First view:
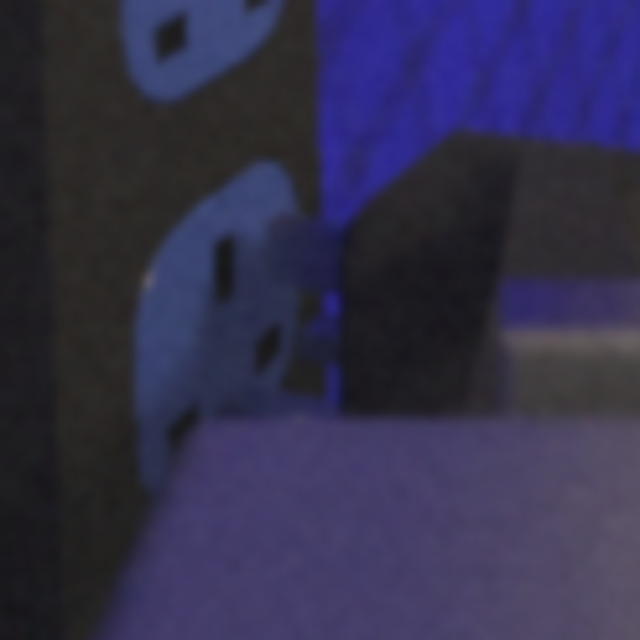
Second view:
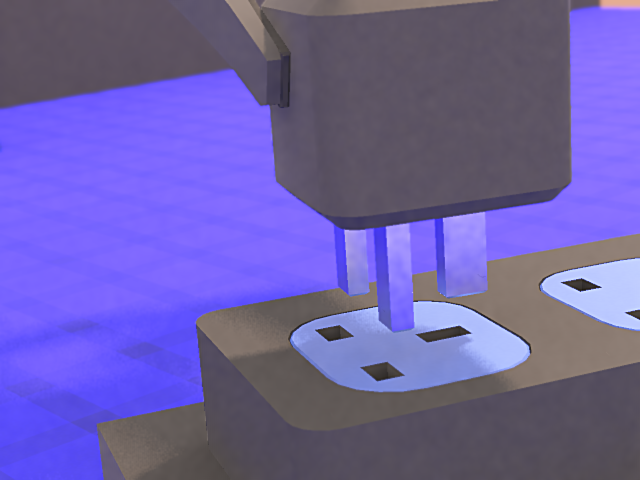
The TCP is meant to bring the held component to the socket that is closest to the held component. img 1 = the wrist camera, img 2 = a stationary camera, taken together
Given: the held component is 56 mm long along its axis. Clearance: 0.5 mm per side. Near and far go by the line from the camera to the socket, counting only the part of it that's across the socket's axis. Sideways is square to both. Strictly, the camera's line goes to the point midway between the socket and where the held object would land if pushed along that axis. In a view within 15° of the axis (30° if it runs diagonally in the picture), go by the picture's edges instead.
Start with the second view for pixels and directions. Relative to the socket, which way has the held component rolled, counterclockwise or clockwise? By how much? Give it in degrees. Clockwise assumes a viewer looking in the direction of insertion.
clockwise, 3°
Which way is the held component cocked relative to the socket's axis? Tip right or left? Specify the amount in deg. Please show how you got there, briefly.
Tip at (424,299)
50 mm back along its center line: (410,15)
If it were straight, that would be at (410,15)
The difference has a component of 0.0 px right
At about 6.0 px/mm, that's 0.0 / 6.0 = 0.0 mm
Its rear end leans asin(0.0 / 50) = 0° that way
So: 0°
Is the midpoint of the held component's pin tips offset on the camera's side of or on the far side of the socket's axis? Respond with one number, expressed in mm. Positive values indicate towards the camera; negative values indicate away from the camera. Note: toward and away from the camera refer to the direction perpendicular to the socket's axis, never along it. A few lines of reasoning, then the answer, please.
The second view: tip at (424,299), socket at (406,341)
The first view: tip at (270,301), socket at (225,321)
Let g be the gap along the axis, d the offset away from the second view's camera, and s the offset to the right in the second view
s ≈ 3.6 mm
In the second view it looks 7.3 mm out along the axis: 0.94 g + 0.35 d = 7.3
In the first view it looks 5.4 mm out along the axis: 0.88 g - 0.47 d - 0.06 s = 5.4
Solving: g = 7.2 mm, d = 1.5 mm
So: -1.5
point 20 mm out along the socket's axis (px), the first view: (354,344)
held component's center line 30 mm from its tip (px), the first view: (471,336)
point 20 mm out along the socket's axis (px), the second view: (400,233)
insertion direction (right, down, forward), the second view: [0.07, 0.96, 0.27]
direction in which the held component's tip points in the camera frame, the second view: [0.07, 0.96, 0.27]
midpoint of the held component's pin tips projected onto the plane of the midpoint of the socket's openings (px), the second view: (425,337)
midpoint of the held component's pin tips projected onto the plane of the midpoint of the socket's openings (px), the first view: (224,293)
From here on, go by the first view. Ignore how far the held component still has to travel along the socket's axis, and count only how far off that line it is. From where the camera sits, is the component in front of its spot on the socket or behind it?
in front
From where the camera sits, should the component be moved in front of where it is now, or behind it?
behind
